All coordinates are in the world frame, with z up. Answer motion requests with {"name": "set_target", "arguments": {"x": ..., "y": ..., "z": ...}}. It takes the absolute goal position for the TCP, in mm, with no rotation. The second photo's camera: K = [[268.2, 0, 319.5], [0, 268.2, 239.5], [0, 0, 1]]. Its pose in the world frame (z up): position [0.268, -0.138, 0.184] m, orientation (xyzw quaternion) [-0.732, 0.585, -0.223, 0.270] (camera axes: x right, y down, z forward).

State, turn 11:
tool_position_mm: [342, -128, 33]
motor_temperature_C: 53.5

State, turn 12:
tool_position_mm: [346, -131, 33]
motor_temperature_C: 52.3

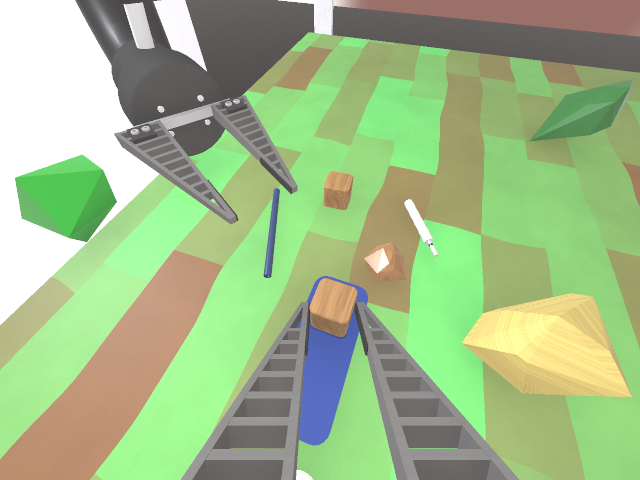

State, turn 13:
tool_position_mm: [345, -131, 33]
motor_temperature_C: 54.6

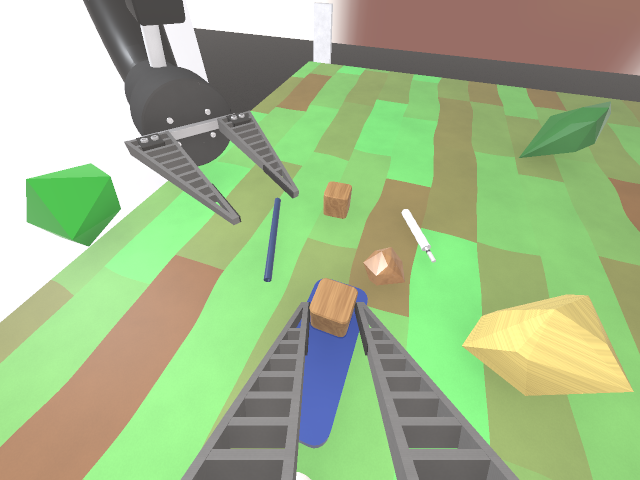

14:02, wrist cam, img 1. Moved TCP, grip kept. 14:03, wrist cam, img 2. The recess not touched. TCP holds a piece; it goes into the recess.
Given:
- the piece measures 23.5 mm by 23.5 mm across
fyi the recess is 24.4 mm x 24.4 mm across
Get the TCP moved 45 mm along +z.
{"name": "set_target", "arguments": {"x": 345, "y": -131, "z": 78}}
